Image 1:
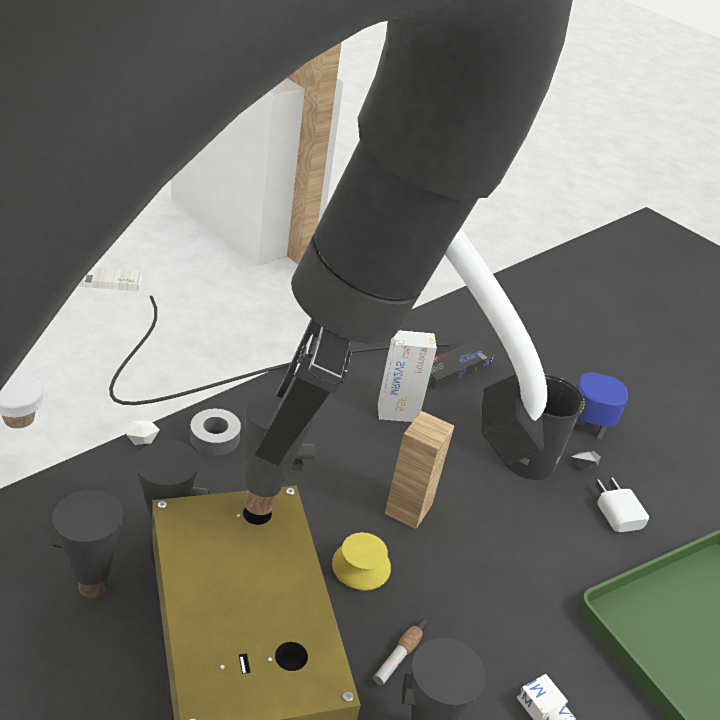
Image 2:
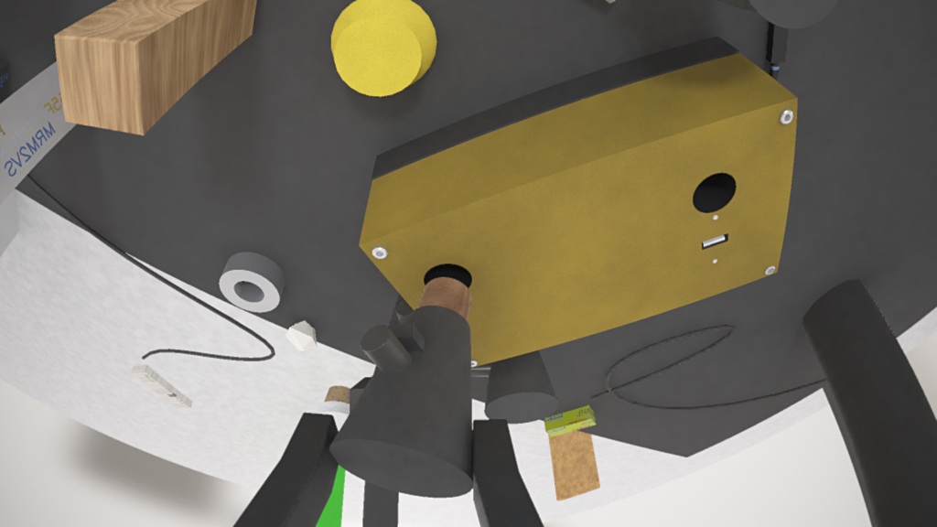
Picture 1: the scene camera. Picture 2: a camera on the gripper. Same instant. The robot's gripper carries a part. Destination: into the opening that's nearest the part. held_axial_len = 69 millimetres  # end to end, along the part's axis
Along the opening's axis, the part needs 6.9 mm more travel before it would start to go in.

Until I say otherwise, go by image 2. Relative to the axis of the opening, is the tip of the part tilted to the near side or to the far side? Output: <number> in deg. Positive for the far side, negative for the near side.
+3
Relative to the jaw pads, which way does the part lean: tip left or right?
right
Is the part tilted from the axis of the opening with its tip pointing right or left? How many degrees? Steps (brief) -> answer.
Tip at [448, 294]
50 mm back along its center line: [415, 414]
If it were straight, that would be at [450, 421]
The difference has a component of 34.2 px left
At about 3.37 px/mm, that's 34.2 / 3.37 = 10.1 mm
Its rear end leans asin(10.1 / 50) = 12° that way, so its tip points right
So: 12° right
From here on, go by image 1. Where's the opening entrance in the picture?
[257, 513]
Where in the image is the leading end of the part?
[258, 506]
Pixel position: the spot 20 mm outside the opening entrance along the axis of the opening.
[259, 492]
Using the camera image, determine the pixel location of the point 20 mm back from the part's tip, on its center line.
[264, 480]
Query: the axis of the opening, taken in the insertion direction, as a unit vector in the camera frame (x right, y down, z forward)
[-0.14, 0.78, 0.61]
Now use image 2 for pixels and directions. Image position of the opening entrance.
[447, 280]
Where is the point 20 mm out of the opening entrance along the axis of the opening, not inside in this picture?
[448, 323]
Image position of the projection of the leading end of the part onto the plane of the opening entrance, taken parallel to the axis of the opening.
[447, 280]
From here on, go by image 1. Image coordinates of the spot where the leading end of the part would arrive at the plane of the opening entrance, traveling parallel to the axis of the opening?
[257, 513]
